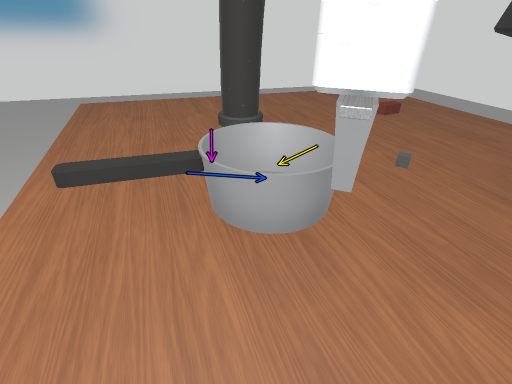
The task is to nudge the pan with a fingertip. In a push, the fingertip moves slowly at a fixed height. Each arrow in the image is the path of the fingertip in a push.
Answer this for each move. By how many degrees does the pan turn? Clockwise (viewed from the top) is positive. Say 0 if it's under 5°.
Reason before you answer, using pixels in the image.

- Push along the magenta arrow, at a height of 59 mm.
Center of mass: [263, 179]
Path: [211, 129] to [211, 160]
Looking along the push, its line passes 55 mm right of the center of mass.
Pushing on the right turns it counterclockwise.
Answer: -32
